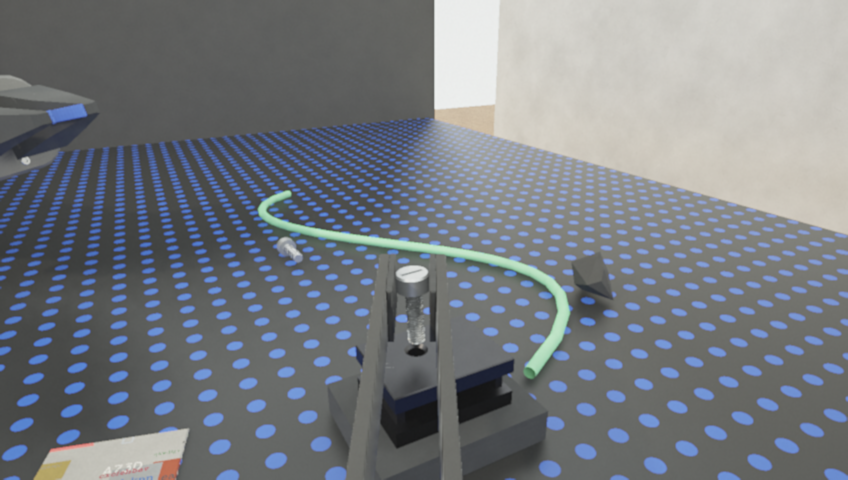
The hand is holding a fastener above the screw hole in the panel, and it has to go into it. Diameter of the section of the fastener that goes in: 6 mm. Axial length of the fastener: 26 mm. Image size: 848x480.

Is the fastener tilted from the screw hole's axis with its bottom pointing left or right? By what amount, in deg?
right, 3°
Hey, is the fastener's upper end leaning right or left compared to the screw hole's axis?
left
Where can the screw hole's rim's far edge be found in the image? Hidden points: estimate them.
[416, 344]
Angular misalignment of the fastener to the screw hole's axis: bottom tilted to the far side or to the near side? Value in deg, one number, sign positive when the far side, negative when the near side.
0
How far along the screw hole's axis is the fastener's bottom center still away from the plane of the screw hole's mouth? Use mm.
7.2 mm
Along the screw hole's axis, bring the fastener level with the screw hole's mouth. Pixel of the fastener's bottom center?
[417, 357]
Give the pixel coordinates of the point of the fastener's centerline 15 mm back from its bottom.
[414, 301]
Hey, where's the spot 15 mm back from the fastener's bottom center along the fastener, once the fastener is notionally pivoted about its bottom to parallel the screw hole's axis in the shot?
[416, 301]
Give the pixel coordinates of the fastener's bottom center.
[416, 339]
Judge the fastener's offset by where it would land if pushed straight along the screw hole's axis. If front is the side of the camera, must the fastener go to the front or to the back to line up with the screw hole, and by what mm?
To the back, 4.8 mm.
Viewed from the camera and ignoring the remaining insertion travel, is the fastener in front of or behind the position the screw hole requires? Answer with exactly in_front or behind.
in_front
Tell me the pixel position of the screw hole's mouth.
[416, 349]
